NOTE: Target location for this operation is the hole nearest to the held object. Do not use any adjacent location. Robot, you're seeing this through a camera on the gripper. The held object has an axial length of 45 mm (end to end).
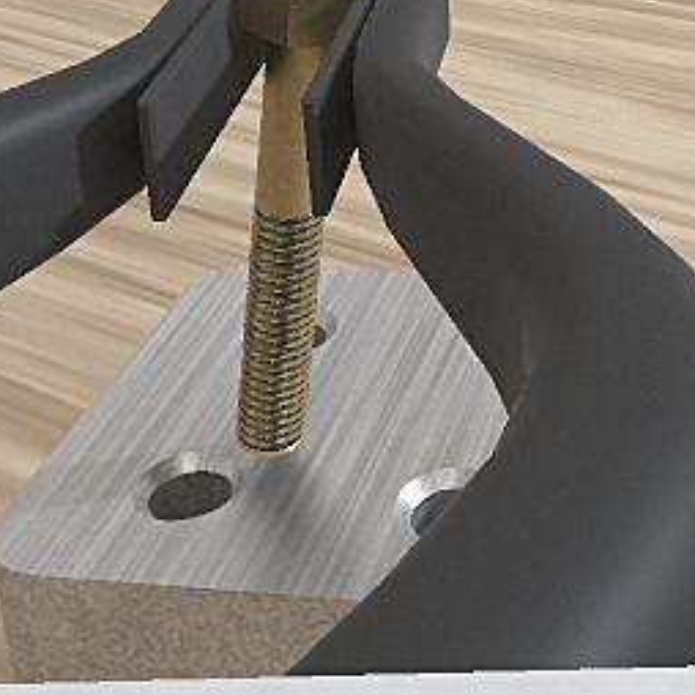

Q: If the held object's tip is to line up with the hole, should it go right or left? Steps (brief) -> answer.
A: Lower end at (269, 436), hole at (188, 484)
Gap along the axis ≈ 2.0 mm
Pushed straight in, it lands at (271, 455)
Its miss has a component of 86.2 px right
Scale that way ≈ 12.11 px/mm
Offset = 86.2 / 12.11 = 7.1 mm
=> Left
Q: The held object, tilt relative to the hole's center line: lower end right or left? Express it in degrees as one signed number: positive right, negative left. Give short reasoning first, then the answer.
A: Lower end at (269, 436)
30 mm back along its center line: (296, 129)
If it were straight, that would be at (236, 126)
The difference has a component of 58.3 px right
At about 12.64 px/mm, that's 58.3 / 12.64 = 4.6 mm
Its top leans asin(4.6 / 30) = 9° that way, so its lower end points left
=> -9
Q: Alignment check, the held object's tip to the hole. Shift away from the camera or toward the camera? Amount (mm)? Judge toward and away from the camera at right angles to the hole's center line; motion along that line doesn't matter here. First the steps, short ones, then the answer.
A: Lower end at (269, 436), hole at (188, 484)
Gap along the axis ≈ 2.0 mm
Pushed straight in, it lands at (271, 455)
Its miss has a component of 10.8 px away from the camera
Scale that way ≈ 6.85 px/mm
Offset = 10.8 / 6.85 = 1.6 mm
=> 1.6 mm toward
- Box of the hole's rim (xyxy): [146, 459, 230, 510]
